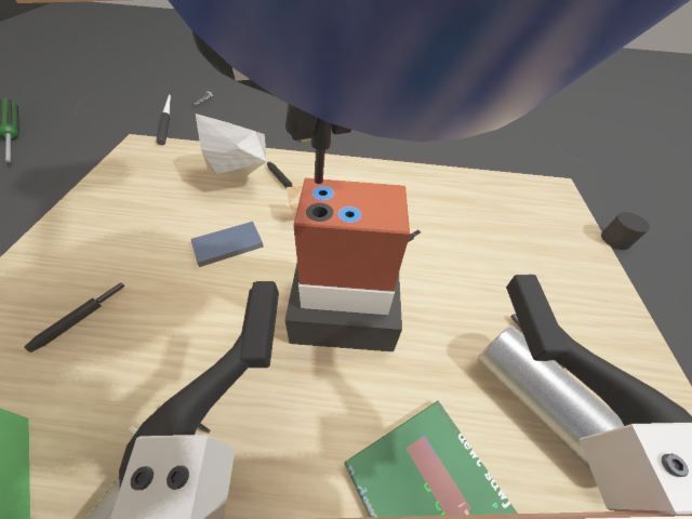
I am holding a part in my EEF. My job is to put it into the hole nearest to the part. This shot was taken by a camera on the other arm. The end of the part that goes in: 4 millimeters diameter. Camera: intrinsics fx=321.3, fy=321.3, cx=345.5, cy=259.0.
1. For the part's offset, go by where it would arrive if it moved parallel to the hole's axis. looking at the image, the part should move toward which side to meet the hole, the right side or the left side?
the right side

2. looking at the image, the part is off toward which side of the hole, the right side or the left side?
the left side

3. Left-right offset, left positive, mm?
2.0 mm

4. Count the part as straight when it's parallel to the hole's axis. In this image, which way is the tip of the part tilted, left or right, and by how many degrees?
Left, 4 degrees

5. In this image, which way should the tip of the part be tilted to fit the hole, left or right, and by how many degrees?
Right, 4 degrees

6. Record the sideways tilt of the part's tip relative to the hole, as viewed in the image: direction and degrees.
Left, 4°

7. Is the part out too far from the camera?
No

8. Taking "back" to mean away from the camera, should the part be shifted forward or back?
back
